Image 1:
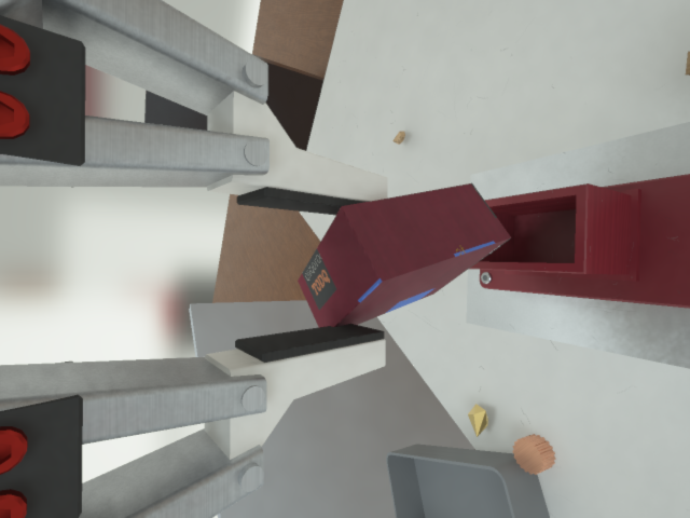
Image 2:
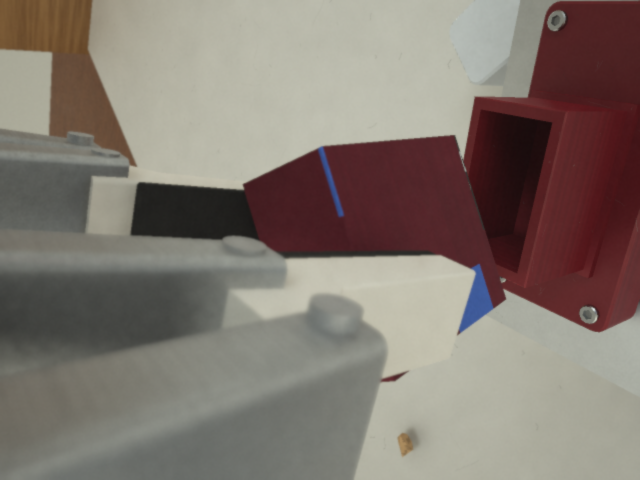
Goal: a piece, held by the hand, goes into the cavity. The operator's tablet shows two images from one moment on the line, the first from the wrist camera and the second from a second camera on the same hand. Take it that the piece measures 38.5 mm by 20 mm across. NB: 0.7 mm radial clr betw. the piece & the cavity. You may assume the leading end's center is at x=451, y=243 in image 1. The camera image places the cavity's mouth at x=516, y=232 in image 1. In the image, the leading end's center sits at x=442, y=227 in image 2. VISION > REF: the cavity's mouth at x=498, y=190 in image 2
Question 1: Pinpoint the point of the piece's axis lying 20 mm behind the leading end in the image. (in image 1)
x=408, y=257

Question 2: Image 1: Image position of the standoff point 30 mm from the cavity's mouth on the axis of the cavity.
x=458, y=226

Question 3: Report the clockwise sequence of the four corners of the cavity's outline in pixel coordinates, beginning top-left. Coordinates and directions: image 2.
x=480, y=109, x=552, y=122, x=517, y=273, x=455, y=246

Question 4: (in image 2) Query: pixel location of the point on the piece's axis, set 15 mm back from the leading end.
x=410, y=239

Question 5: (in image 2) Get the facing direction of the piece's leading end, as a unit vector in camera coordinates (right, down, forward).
[0.63, -0.19, 0.76]

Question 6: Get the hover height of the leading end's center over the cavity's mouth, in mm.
27

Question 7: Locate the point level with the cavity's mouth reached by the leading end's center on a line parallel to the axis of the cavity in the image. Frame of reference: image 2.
x=511, y=214

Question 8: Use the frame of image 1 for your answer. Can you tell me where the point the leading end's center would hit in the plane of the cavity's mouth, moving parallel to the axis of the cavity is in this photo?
x=503, y=247

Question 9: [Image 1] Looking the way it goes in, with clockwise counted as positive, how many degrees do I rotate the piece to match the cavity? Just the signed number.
+30

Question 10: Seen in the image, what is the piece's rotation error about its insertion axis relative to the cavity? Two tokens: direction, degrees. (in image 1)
anticlockwise 30

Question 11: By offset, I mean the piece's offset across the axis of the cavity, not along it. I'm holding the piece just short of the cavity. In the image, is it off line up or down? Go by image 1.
down

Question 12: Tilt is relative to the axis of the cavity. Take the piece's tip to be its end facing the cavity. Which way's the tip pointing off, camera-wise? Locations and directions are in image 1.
Away from the camera.

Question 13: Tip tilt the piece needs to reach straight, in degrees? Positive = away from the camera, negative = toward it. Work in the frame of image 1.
-4°

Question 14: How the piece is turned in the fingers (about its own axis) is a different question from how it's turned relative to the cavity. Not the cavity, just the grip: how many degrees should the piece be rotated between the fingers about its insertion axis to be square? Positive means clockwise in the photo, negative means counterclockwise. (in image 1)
31°

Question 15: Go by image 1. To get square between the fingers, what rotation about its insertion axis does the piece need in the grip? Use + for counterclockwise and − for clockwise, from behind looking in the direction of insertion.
-31°

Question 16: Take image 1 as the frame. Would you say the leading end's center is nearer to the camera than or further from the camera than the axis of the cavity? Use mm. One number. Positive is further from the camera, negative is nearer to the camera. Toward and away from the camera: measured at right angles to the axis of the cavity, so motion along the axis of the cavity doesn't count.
4

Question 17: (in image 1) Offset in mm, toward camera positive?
-4 mm

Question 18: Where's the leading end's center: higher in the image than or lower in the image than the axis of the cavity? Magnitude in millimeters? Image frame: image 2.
7 mm lower

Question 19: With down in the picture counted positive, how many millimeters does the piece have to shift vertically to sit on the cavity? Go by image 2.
-7 mm
